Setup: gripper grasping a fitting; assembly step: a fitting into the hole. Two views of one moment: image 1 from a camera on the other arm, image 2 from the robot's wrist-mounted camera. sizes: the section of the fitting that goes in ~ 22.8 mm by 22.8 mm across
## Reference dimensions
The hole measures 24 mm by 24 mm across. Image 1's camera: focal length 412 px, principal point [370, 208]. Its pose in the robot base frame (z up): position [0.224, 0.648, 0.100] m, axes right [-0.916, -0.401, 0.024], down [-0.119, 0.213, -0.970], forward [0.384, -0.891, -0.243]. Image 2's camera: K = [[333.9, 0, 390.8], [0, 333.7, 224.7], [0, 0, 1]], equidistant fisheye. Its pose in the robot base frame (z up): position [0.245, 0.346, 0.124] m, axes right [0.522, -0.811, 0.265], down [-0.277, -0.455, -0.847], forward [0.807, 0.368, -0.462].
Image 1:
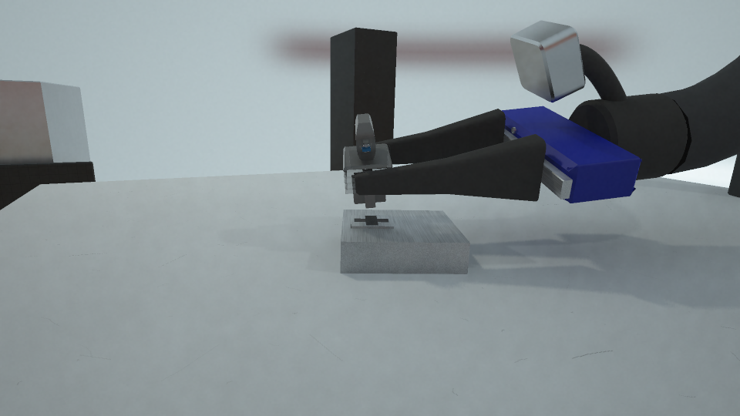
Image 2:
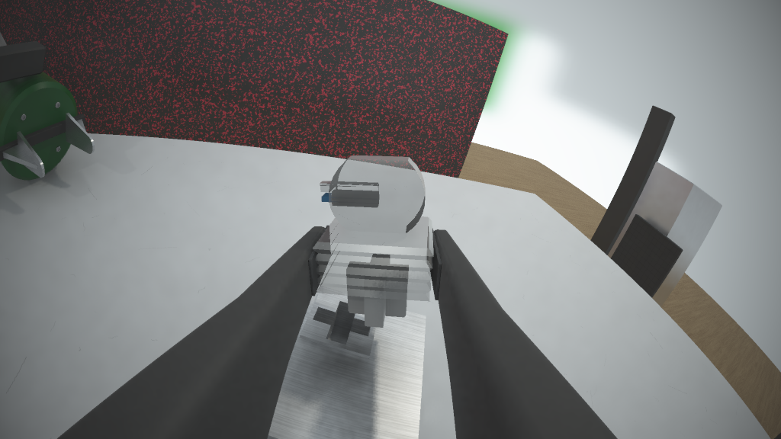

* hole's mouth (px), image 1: [371, 220]
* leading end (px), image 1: [369, 200]
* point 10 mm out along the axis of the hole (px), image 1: [371, 206]
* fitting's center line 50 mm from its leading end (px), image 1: [364, 134]
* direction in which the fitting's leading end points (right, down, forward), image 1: [0.07, 0.87, 0.49]
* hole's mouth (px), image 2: [342, 321]
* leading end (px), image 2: [377, 310]
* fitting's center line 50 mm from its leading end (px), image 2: [378, 189]
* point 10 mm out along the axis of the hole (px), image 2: [347, 304]
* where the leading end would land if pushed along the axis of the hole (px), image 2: [371, 328]
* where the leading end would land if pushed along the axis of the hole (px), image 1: [369, 215]
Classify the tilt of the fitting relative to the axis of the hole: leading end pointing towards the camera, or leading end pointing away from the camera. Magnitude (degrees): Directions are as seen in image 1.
away, 15°
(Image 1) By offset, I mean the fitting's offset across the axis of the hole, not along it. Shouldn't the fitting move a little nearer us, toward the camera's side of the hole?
Yes
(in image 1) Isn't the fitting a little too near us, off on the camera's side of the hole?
No
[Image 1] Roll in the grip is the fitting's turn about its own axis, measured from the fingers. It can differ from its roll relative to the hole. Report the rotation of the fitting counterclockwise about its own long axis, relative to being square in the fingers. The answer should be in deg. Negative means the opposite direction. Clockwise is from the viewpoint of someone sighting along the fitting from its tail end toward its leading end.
-4
